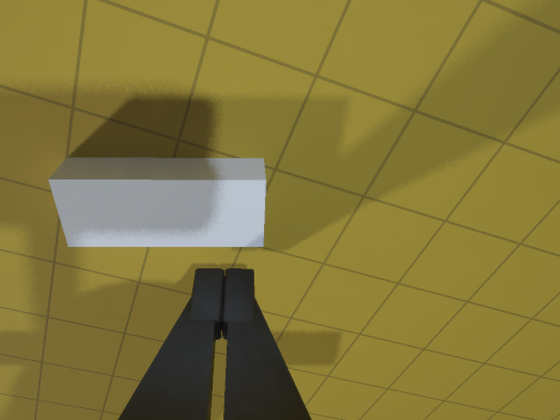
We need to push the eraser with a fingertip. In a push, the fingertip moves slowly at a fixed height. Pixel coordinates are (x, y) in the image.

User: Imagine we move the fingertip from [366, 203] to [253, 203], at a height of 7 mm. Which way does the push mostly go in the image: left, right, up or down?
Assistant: left

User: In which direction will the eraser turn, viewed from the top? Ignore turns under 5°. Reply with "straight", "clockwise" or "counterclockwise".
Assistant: straight
